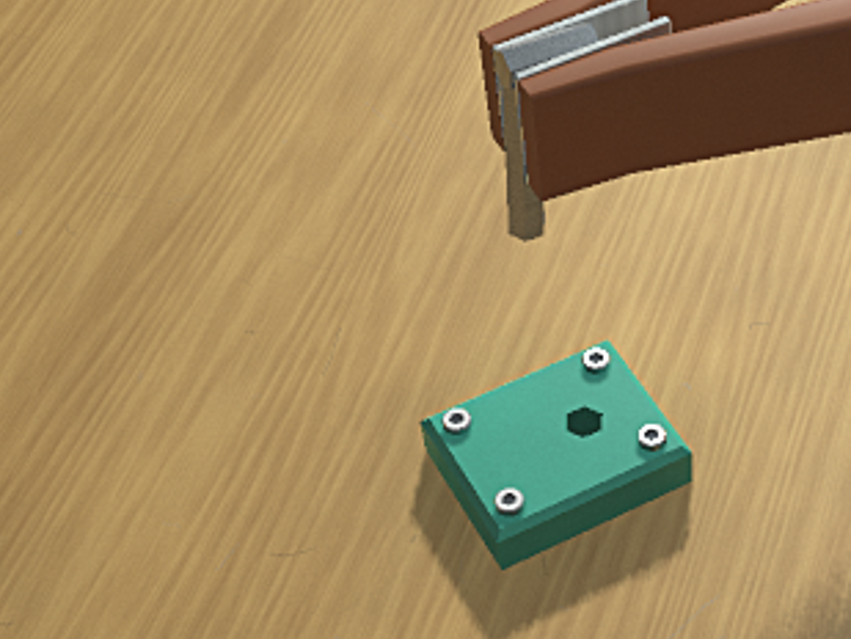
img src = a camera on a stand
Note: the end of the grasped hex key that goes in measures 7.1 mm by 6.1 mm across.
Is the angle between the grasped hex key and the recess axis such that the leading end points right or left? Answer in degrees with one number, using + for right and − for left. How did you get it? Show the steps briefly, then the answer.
Leading end at [526, 229]
30 mm back along its center line: [522, 92]
If it were straight, that would be at [510, 96]
The difference has a component of 12.4 px right
At about 6.2 px/mm, that's 12.4 / 6.2 = 2.0 mm
Its back end leans asin(2.0 / 30) = 4° that way, so its leading end points left
Answer: -4
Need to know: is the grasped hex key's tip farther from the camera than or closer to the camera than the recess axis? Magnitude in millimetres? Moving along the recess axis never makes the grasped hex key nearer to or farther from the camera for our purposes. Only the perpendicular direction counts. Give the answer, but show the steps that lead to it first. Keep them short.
Leading end at [526, 229], recess at [584, 422]
Gap along the axis ≈ 40.6 mm
Pushed straight in, it lands at [544, 381]
Its miss has a component of 44.7 px farther from the camera
Scale that way ≈ 4.02 px/mm
Offset = 44.7 / 4.02 = 11.1 mm
Answer: 11.1 mm farther
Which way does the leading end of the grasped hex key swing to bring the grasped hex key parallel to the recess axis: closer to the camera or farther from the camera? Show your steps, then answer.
If it were straight, the grasped hex key would be seen about 46° from end-on
It's seen about 47° from end-on
Its back end leans 47 - 46 = 1° farther from the camera, so its leading end points closer to the camera
Answer: farther
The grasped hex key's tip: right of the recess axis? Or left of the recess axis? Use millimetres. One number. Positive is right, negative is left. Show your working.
Leading end at [526, 229], recess at [584, 422]
Gap along the axis ≈ 40.6 mm
Pushed straight in, it lands at [544, 381]
Its miss has a component of 34.6 px left
Scale that way ≈ 5.27 px/mm
Offset = 34.6 / 5.27 = 6.6 mm
Answer: -6.6
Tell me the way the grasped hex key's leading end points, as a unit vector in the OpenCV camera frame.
[-0.05, 0.63, 0.77]
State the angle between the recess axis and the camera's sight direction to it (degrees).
40
